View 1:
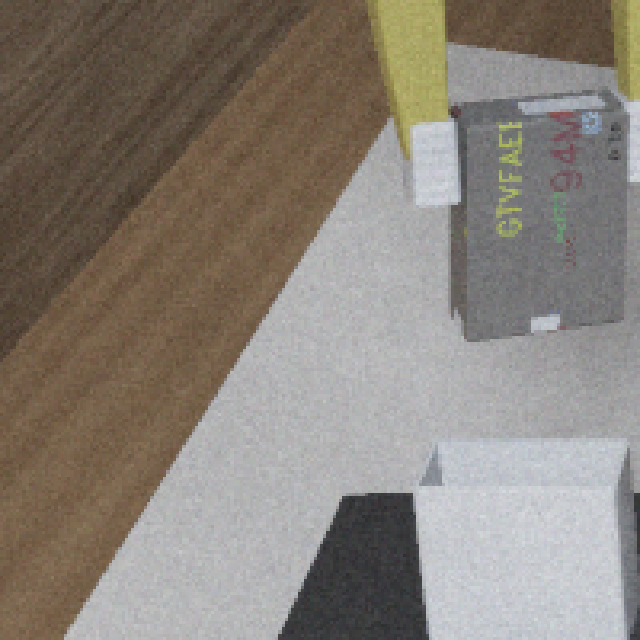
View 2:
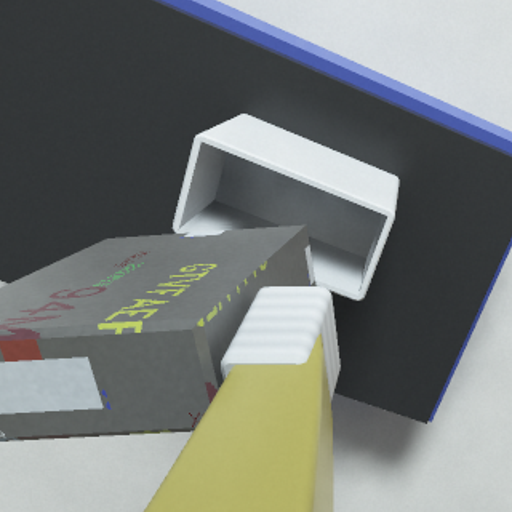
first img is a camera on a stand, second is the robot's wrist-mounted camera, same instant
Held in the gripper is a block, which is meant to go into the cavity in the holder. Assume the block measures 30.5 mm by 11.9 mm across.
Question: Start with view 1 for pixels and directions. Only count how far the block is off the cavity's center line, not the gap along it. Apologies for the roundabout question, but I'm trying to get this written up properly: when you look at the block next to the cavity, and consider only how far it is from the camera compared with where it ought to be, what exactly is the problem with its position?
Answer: It's too far from the camera

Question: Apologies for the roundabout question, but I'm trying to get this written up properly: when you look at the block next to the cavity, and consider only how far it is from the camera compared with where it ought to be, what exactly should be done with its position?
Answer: Move it closer to the camera

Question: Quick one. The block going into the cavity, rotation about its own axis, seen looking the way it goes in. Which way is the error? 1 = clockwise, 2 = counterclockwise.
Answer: 2

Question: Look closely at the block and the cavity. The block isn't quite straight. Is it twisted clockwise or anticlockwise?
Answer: anticlockwise

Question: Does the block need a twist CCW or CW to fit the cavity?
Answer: It needs a 27° twist CW.

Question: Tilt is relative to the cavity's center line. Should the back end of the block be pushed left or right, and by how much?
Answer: Left, 5°

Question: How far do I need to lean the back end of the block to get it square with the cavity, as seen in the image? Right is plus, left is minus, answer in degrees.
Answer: -5°

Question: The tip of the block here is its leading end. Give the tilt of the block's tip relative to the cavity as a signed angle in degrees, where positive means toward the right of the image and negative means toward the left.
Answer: -5°

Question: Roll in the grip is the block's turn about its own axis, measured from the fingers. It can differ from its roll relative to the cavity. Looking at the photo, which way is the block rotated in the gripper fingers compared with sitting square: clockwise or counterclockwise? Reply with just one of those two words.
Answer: counterclockwise

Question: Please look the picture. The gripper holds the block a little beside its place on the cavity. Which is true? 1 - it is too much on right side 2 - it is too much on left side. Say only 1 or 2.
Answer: 1

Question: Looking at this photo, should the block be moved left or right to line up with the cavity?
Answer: It should be moved left.

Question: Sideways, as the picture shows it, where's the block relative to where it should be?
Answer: Too far right
